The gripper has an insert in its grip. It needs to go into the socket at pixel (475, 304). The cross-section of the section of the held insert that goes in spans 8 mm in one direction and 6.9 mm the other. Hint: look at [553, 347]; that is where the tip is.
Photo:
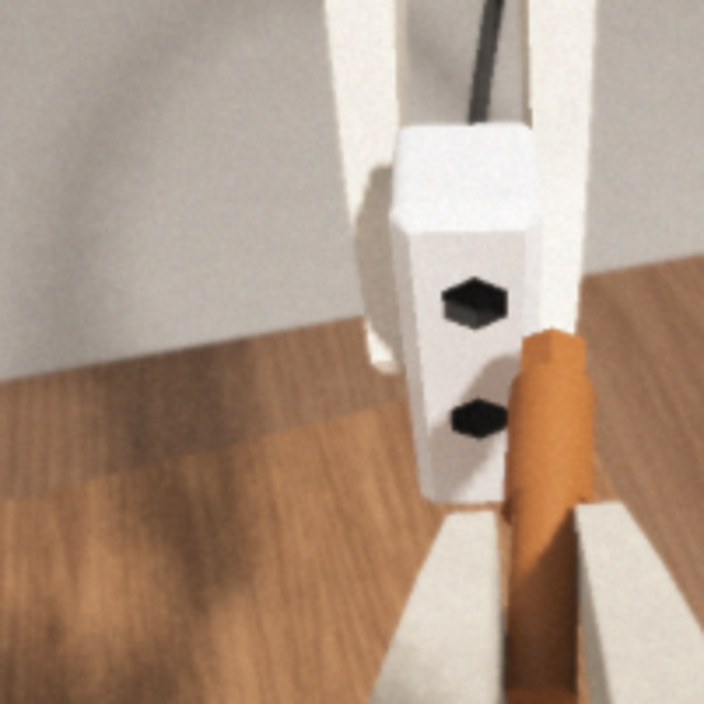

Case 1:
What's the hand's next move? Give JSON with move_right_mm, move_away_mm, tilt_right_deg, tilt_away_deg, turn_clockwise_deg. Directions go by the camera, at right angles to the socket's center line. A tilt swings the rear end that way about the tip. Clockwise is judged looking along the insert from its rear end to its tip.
{"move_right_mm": -8.4, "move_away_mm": -4.1, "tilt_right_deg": 6, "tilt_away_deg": -6, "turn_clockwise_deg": 4}
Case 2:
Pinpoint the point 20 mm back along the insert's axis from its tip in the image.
[547, 507]
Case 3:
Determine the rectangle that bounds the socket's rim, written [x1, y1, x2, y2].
[441, 277, 507, 329]
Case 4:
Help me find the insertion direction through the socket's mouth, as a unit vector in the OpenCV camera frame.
[-0.05, -0.75, 0.66]
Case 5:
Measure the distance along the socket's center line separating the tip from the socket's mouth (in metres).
0.0035
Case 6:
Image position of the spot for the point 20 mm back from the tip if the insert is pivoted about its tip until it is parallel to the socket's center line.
[568, 495]
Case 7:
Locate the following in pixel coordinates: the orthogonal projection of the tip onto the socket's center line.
[475, 326]
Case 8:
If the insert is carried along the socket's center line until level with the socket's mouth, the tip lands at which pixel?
[551, 325]
